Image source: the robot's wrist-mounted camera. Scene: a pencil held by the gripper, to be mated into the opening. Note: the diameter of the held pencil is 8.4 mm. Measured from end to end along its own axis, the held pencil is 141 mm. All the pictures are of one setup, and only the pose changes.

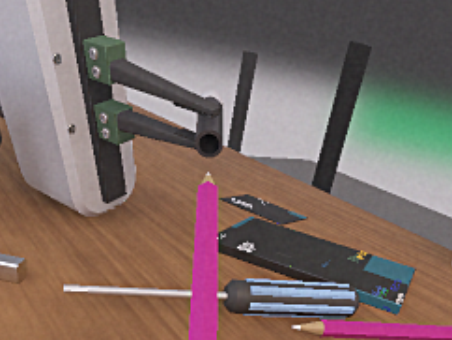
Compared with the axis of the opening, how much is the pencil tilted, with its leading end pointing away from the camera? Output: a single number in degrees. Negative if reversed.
0
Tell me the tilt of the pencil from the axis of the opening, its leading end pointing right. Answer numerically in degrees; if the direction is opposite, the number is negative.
0
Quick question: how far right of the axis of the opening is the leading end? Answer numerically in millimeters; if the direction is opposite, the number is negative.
0.0
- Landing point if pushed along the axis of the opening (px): [209, 144]
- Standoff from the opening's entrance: 27.2 mm

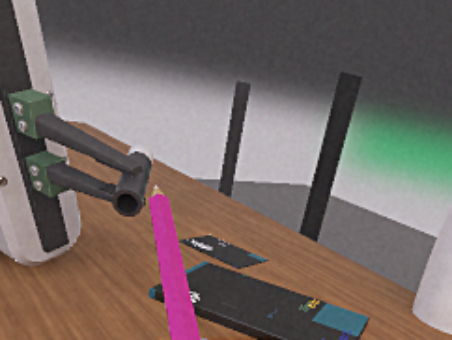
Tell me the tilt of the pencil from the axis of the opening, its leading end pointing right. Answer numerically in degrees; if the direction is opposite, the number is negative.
-10
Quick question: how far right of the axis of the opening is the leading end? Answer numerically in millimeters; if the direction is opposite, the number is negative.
9.3
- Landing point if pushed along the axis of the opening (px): [156, 182]
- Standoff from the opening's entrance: 4.0 mm

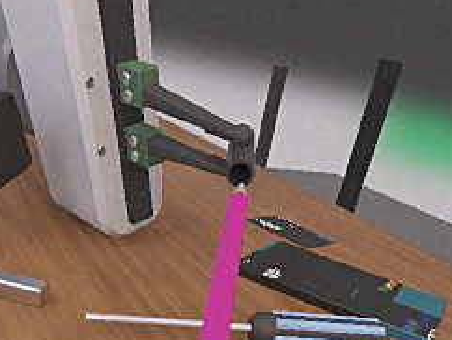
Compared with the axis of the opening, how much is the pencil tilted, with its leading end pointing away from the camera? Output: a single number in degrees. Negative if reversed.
1
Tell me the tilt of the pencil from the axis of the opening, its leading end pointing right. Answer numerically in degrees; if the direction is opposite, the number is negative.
3
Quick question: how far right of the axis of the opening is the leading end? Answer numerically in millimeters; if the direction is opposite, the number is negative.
0.9
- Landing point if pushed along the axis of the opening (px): [242, 169]
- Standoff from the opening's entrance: 13.3 mm

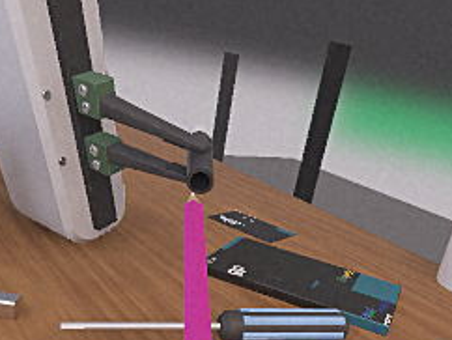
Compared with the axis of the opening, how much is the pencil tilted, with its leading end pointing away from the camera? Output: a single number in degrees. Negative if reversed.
5
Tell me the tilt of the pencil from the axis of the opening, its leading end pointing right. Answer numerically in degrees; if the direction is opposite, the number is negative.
-1
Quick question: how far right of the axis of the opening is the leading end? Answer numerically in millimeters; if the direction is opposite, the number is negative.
-3.3
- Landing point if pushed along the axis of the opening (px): [192, 170]
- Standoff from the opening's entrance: 20.5 mm

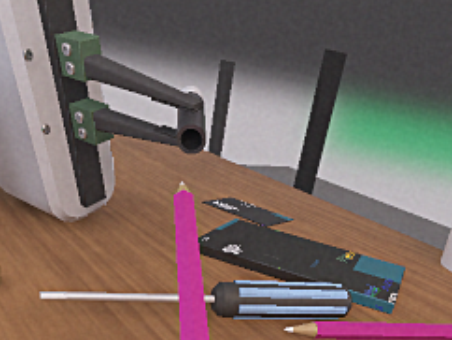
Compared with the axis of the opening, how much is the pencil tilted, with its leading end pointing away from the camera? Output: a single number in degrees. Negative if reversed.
1
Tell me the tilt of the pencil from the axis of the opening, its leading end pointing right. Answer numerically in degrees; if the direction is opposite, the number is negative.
-3
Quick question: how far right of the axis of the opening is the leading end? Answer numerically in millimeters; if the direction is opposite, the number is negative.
-3.6
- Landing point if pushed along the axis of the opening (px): [182, 162]
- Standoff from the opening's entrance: 18.6 mm

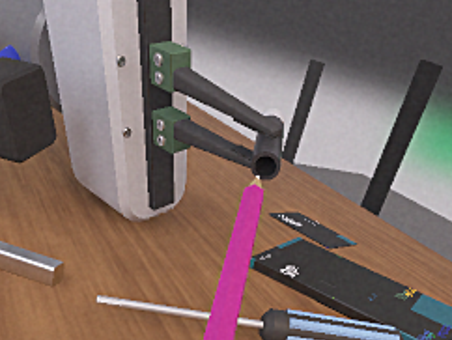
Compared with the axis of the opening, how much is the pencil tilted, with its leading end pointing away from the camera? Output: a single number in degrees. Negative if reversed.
0
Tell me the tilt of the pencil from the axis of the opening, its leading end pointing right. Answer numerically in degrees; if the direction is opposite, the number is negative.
2
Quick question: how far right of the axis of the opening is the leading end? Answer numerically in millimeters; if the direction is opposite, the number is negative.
-2.3
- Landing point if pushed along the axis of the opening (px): [260, 163]
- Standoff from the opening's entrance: 11.5 mm

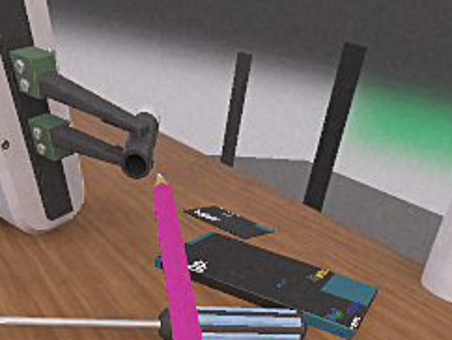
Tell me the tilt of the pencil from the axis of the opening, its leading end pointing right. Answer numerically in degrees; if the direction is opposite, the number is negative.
-9
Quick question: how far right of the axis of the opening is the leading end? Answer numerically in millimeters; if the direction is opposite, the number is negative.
10.0
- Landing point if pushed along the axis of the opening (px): [161, 164]
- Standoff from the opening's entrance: 8.9 mm

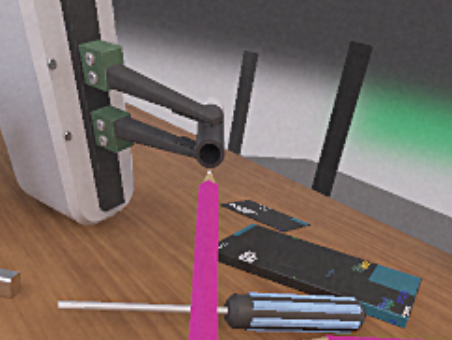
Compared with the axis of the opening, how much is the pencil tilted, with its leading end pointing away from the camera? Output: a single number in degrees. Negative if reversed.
0
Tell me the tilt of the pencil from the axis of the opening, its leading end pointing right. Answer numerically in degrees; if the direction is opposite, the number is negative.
0
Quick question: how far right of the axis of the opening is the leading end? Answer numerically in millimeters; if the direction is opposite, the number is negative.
0.0
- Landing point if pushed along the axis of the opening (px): [209, 154]
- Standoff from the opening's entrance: 15.9 mm
